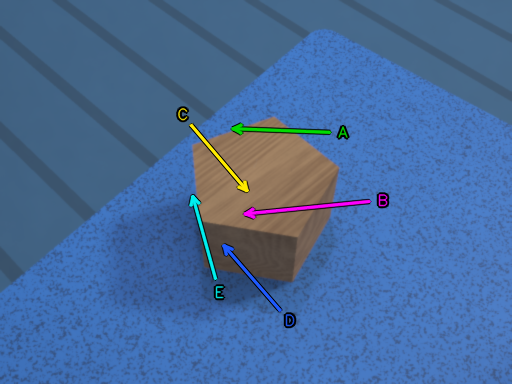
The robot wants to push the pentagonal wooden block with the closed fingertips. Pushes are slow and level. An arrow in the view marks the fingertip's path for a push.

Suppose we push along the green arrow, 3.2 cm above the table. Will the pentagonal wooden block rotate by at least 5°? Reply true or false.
true
